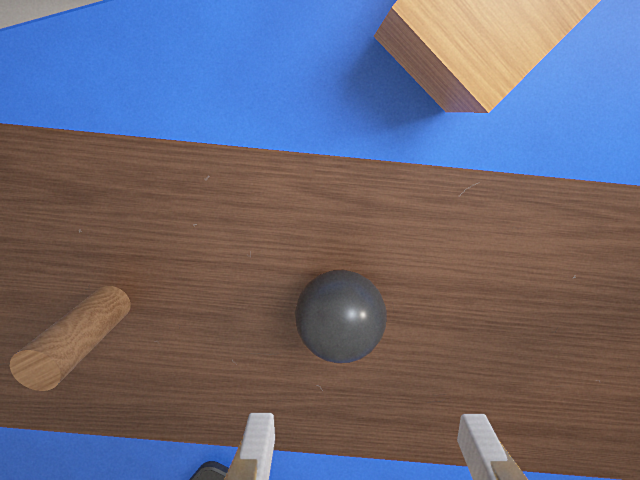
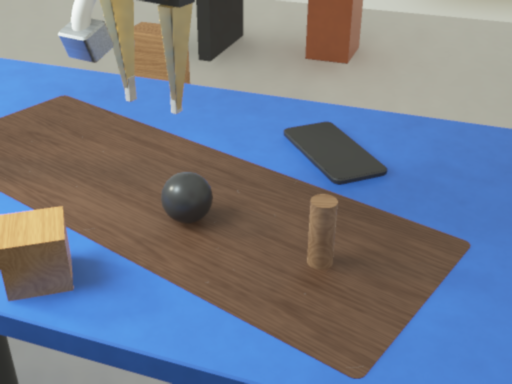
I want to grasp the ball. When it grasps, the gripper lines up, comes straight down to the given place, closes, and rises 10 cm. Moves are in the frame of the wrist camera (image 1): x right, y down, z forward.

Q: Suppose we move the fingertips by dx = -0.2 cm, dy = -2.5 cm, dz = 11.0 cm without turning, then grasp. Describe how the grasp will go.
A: It slips out as the fingers close.
